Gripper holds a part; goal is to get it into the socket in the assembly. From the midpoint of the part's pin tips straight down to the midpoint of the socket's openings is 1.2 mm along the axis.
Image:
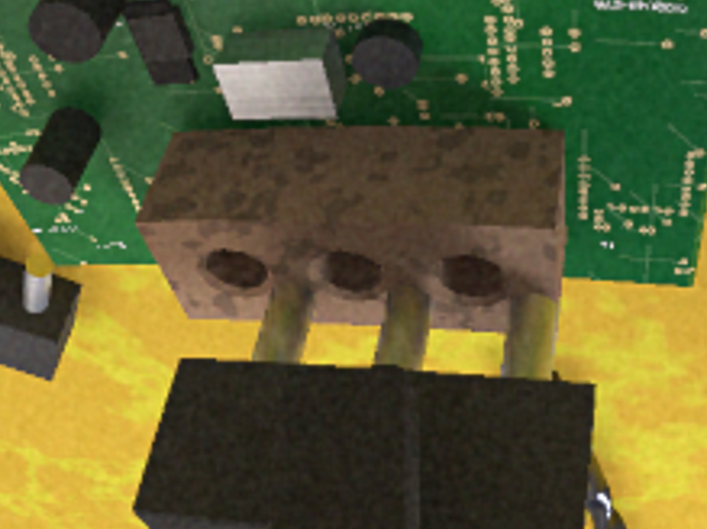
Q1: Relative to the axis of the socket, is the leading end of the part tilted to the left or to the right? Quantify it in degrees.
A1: right, 0.2 deg

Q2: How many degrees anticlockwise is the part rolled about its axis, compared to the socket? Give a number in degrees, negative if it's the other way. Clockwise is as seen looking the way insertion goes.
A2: 0.0
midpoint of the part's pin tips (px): (410, 301)
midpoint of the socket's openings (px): (348, 277)
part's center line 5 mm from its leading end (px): (402, 343)
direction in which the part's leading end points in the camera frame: [0.17, -0.89, 0.43]
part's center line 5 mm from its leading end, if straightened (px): (402, 343)
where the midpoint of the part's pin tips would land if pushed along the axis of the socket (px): (412, 291)
